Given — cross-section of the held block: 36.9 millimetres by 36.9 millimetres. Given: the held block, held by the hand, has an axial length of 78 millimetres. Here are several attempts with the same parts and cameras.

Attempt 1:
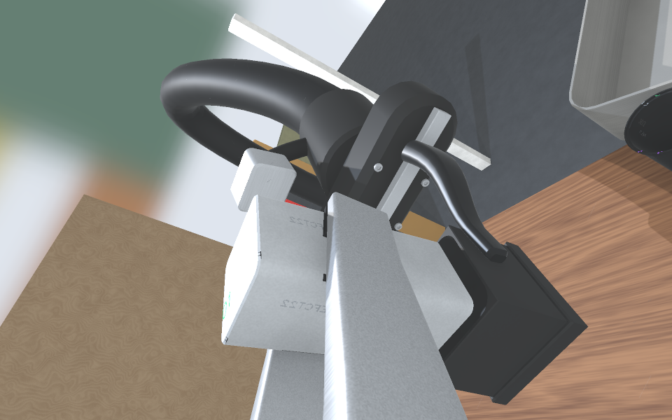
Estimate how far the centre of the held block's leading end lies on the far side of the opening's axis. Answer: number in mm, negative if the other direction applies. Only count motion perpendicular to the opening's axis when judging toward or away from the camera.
-3
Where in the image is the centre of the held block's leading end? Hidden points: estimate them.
(429, 301)

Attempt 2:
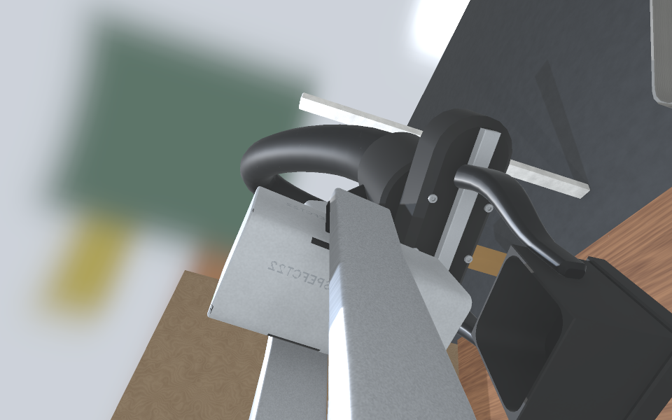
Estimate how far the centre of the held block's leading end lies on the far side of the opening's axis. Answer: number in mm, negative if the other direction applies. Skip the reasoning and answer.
8
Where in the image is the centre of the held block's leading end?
(430, 316)

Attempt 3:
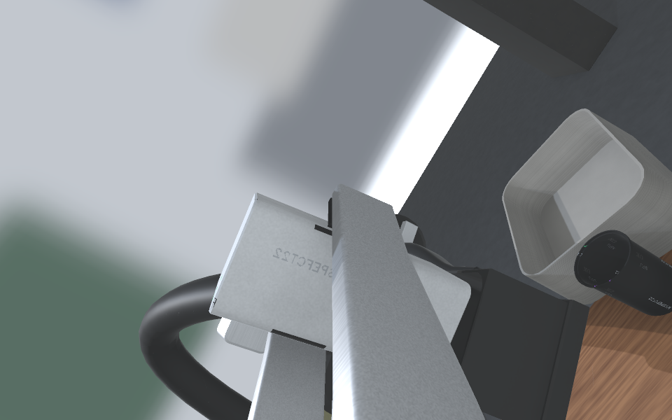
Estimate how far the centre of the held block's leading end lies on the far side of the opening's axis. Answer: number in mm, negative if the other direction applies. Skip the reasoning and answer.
-8
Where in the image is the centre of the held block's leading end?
(429, 316)

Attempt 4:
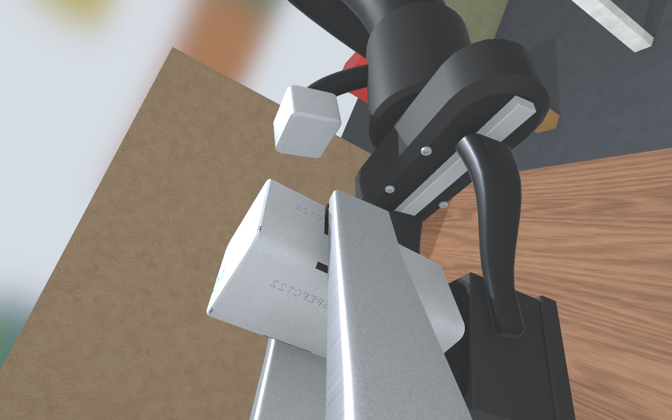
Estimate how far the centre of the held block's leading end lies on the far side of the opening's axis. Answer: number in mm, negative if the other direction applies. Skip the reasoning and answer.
2
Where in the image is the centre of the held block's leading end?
(421, 322)

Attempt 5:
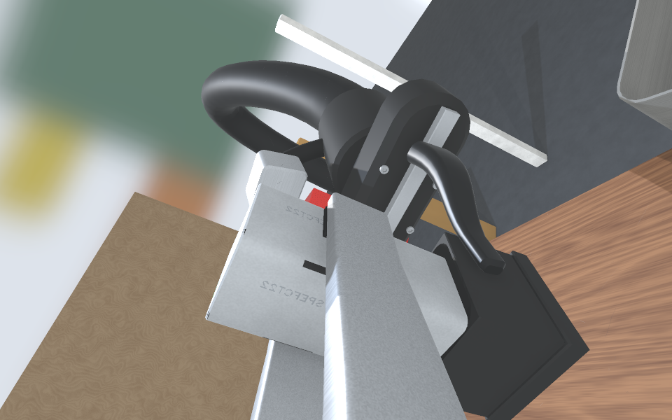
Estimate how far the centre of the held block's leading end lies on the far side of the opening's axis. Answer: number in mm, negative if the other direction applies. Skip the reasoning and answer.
-4
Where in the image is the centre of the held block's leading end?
(428, 317)
